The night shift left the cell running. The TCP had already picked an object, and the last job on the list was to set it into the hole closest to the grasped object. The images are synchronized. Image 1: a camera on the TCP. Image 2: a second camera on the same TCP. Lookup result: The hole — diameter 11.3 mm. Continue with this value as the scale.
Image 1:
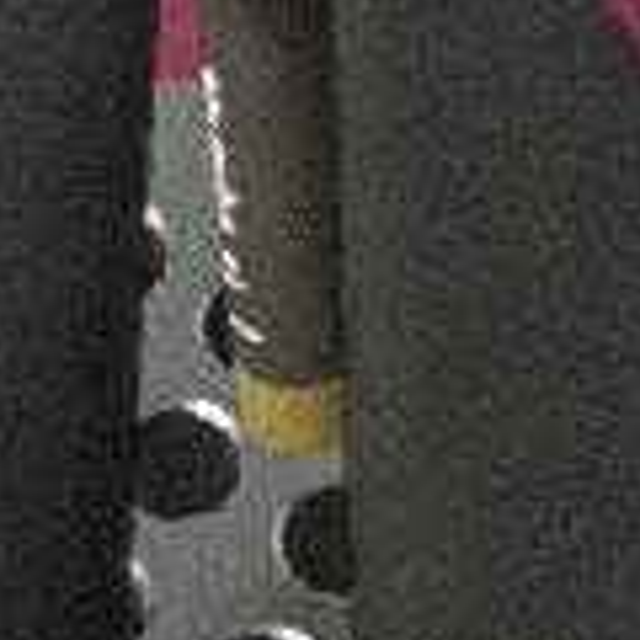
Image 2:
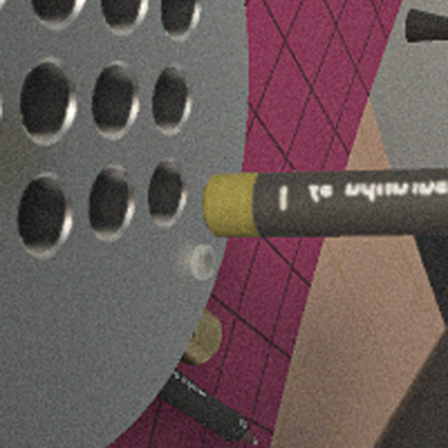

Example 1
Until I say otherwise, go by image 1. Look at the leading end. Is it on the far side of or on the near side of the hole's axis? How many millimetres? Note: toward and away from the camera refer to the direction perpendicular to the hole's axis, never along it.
0.2 mm to the far side
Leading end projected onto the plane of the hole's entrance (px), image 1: (308,533)
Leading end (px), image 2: (211,205)
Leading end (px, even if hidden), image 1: (305,416)
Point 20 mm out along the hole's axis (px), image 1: (347,426)
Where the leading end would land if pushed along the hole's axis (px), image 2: (107,185)
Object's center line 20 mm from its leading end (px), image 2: (334,203)
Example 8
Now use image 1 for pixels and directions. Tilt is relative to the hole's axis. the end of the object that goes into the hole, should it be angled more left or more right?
left
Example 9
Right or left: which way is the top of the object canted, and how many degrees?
Left, 3 degrees
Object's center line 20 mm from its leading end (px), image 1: (287,235)
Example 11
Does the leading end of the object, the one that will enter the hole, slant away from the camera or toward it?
toward
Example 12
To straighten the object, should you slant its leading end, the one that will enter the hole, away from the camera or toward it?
away
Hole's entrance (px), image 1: (347,536)
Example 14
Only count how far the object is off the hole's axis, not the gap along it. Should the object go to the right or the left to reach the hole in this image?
The right
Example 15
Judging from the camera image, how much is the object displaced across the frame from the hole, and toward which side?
3.2 mm toward the left
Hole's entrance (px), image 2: (112,203)
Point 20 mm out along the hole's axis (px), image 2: (209,222)
